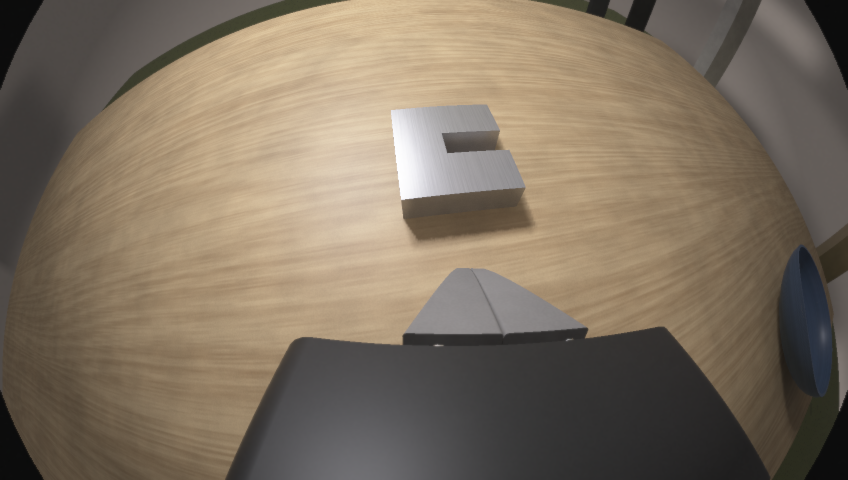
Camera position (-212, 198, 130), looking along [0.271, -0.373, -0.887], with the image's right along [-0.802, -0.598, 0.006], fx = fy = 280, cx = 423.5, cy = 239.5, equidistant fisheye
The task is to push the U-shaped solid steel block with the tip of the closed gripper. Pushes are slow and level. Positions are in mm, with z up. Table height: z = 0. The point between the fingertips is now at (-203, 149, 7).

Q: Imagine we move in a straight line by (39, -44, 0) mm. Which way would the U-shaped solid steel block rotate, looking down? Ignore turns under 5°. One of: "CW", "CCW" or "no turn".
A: no turn
